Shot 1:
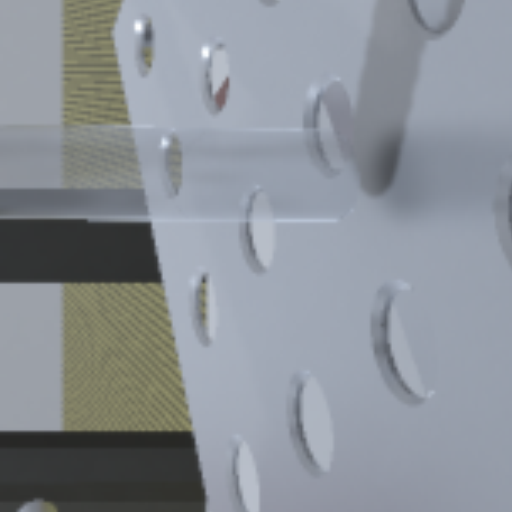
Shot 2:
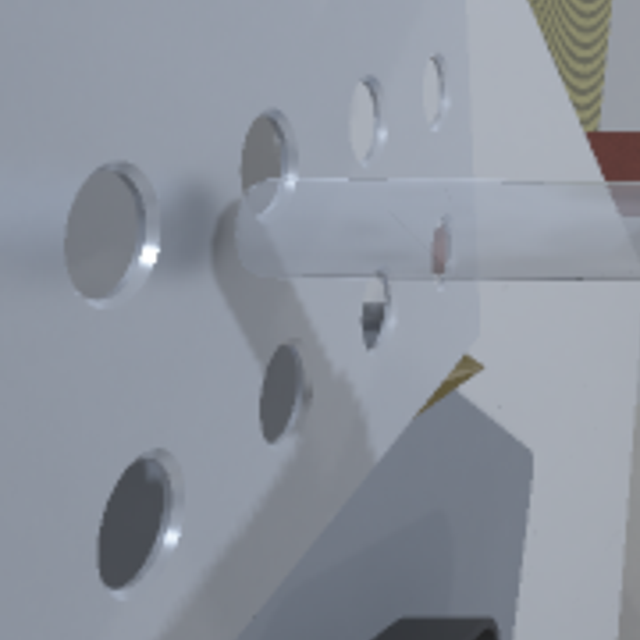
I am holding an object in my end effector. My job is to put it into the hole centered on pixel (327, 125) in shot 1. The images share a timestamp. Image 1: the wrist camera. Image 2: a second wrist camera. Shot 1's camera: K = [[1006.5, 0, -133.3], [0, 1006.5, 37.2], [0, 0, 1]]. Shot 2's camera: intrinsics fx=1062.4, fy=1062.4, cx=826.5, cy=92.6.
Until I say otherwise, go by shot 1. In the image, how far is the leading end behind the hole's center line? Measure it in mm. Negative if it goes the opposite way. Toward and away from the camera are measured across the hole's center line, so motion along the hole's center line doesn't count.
-8.5

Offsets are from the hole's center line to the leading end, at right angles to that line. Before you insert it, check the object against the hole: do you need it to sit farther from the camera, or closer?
Farther

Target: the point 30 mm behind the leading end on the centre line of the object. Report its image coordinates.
[64, 172]

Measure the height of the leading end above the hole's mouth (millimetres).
3.1 mm

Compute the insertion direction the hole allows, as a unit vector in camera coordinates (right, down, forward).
[1.00, 0.00, 0.02]

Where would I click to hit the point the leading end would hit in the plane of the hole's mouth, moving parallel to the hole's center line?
[366, 175]

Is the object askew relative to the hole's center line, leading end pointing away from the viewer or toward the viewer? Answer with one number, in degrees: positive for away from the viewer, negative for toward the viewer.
0.3

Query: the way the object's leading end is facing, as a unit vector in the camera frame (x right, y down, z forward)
[1.00, 0.01, 0.02]

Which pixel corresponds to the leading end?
[338, 175]

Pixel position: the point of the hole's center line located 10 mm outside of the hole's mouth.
[243, 125]

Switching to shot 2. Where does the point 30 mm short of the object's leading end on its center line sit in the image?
[559, 230]

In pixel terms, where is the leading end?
[259, 227]

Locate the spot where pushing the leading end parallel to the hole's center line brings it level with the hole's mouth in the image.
[228, 227]

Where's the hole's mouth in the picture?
[271, 165]

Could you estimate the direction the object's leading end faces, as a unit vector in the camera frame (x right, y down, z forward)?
[-1.00, -0.01, -0.02]
